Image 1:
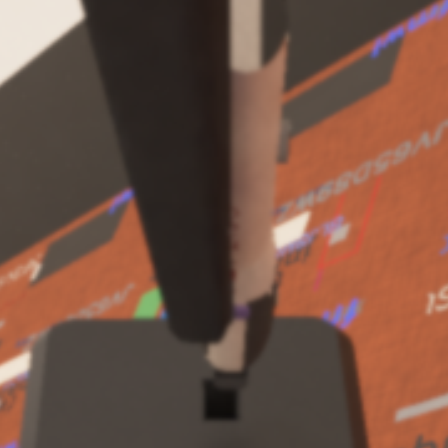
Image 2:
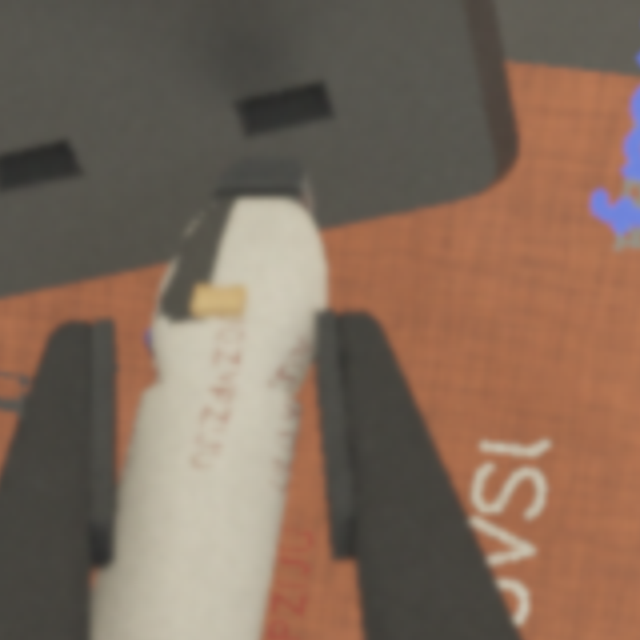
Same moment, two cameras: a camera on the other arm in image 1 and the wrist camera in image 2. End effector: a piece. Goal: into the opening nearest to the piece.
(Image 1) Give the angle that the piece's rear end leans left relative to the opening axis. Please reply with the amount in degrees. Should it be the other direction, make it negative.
-1

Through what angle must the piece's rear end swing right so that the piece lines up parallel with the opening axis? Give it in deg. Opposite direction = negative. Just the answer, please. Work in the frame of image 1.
-1
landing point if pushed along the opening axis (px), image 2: [266, 123]
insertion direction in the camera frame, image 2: [-0.04, -0.77, 0.64]
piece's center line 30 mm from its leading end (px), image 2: [194, 524]
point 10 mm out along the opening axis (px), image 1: [222, 320]

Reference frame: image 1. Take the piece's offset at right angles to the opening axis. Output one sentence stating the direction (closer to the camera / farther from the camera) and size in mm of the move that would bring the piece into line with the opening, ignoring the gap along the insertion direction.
Move it 1.5 mm farther from the camera.
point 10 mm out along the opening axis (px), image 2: [294, 208]

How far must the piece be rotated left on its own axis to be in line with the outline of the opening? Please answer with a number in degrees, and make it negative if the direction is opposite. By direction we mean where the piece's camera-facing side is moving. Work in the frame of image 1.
-2
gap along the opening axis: 4.7 mm
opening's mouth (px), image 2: [284, 110]
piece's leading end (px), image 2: [271, 168]
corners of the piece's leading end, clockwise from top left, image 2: [239, 159], [296, 157], [302, 178], [246, 179]

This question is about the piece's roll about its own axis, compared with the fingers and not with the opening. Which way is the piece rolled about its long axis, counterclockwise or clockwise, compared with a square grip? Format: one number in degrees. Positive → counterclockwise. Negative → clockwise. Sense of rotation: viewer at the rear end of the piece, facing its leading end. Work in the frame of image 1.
+12
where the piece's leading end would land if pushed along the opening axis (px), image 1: [229, 408]
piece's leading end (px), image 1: [230, 372]
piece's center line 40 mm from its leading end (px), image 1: [246, 20]

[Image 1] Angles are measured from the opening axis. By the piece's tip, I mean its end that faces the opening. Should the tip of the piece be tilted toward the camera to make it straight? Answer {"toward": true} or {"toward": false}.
{"toward": true}

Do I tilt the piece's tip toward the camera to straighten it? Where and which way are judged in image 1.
Yes.
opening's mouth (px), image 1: [221, 398]
